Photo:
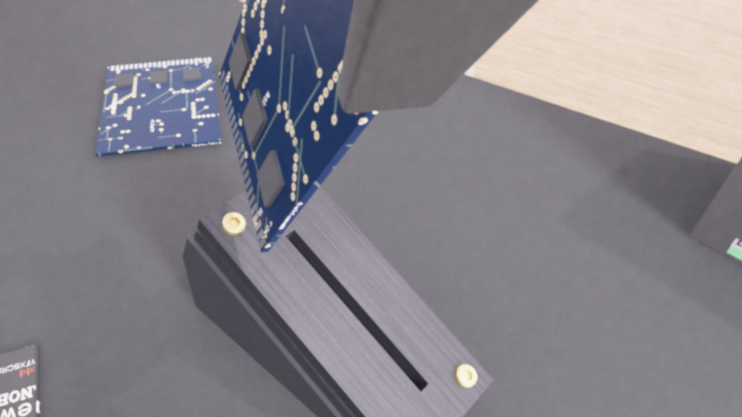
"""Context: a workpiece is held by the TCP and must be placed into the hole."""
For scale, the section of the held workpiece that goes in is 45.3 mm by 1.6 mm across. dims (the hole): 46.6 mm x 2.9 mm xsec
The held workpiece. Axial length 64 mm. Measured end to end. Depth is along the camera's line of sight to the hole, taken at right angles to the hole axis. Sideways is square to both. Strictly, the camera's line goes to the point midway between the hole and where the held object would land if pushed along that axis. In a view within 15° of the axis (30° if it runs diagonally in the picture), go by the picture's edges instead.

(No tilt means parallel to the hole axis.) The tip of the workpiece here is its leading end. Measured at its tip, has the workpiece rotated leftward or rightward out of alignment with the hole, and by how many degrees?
Leftward, 5°

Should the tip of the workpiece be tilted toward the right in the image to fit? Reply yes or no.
yes

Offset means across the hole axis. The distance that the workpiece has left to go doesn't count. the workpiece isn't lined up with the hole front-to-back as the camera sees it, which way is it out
back, away from the camera

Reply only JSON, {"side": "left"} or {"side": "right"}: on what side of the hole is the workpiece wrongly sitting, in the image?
{"side": "left"}

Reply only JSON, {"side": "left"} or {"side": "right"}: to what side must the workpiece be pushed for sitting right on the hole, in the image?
{"side": "right"}

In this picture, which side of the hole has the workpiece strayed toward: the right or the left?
It has strayed toward the left.

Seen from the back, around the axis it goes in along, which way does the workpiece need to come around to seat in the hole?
Counterclockwise

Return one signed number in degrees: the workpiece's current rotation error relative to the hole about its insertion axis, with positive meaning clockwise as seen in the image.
27

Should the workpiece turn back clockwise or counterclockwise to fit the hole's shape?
counterclockwise
